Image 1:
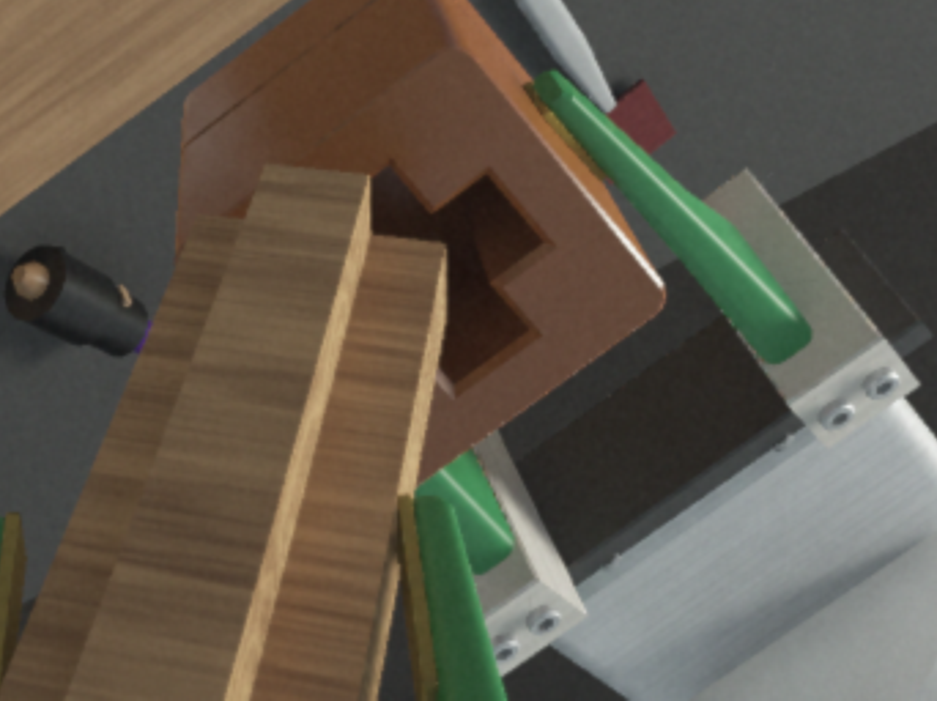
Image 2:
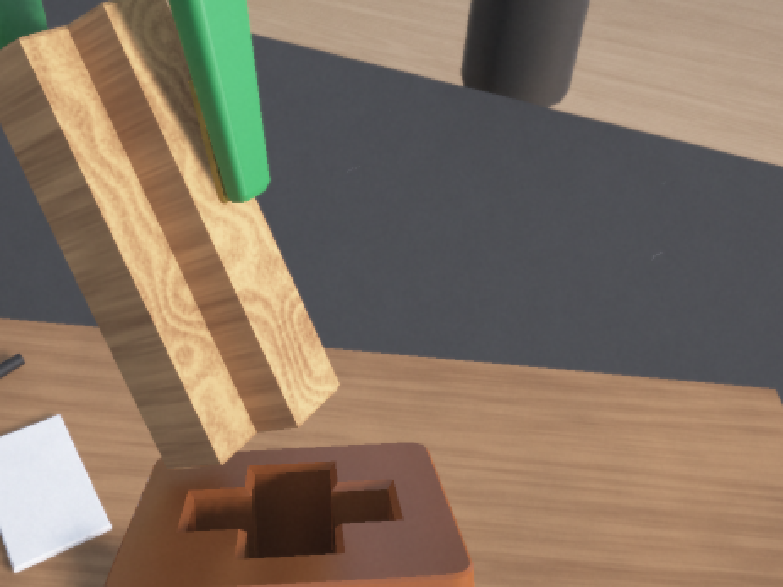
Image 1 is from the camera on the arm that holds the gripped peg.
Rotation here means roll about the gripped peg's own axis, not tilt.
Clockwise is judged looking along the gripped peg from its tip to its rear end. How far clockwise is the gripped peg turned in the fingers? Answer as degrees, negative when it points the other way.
2
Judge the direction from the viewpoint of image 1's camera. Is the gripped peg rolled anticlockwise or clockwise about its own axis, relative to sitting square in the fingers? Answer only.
anticlockwise
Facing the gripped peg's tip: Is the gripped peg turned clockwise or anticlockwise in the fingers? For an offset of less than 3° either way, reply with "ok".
ok
